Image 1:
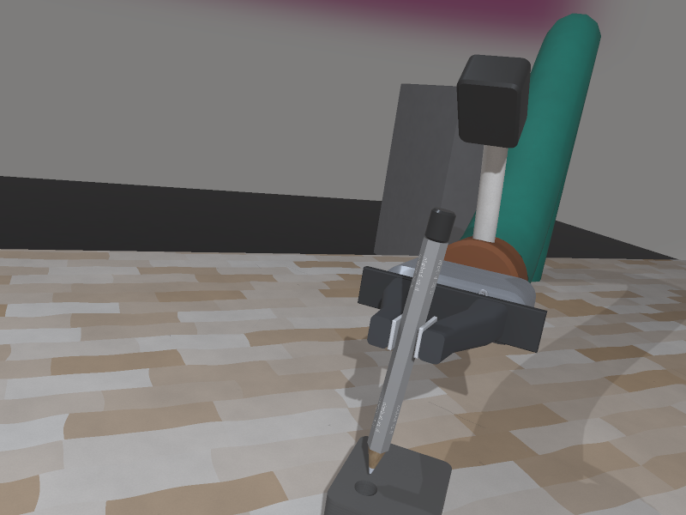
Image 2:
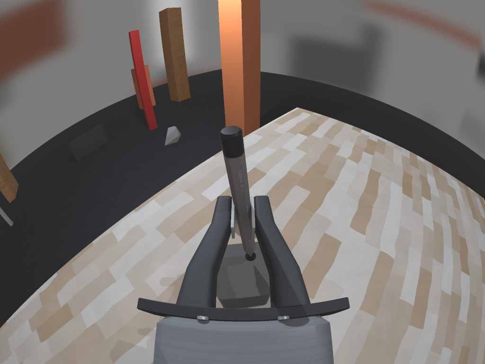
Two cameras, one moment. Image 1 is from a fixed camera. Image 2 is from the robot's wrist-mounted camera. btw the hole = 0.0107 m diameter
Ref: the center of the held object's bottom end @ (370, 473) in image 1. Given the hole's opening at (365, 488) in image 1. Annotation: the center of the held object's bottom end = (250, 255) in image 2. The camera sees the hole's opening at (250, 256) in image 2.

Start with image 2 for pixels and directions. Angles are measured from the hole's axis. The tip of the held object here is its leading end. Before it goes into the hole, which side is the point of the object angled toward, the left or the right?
It's angled toward the right.
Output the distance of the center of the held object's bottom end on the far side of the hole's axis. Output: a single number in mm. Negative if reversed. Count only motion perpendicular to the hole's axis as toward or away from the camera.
-2.8
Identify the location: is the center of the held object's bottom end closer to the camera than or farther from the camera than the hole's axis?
Closer
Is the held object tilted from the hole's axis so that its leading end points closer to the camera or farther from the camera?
Farther
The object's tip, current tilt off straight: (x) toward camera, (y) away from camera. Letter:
y
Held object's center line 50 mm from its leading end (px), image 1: (397, 376)
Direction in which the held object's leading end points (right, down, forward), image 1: [-0.22, 0.94, 0.26]
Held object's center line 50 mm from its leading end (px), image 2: (245, 226)
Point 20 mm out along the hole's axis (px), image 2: (250, 245)
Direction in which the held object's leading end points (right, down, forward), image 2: [0.10, 0.71, 0.70]
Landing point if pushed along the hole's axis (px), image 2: (250, 258)
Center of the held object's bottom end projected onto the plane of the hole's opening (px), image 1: (368, 484)
